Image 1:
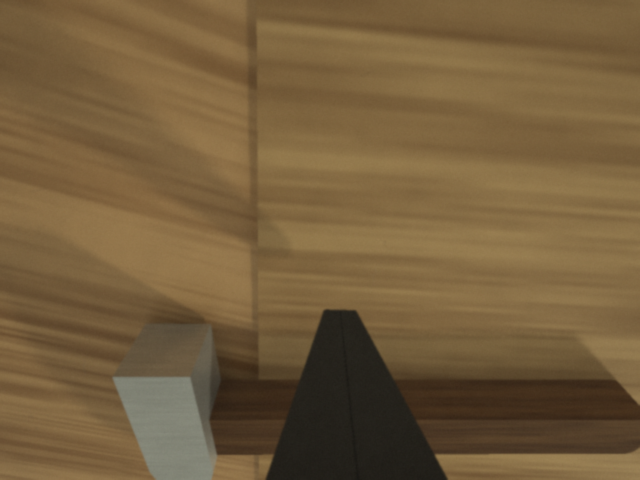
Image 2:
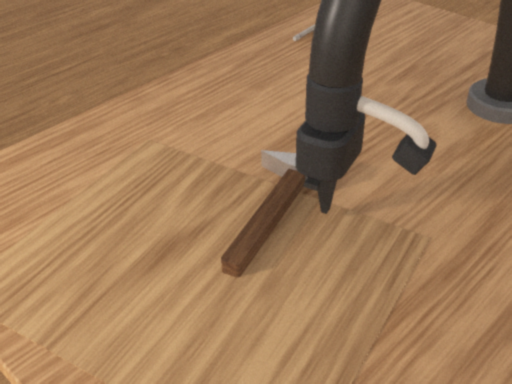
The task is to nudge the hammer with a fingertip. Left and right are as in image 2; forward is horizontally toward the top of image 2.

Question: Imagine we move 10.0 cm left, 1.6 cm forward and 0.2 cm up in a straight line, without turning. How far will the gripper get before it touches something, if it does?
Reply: About 4.2 cm
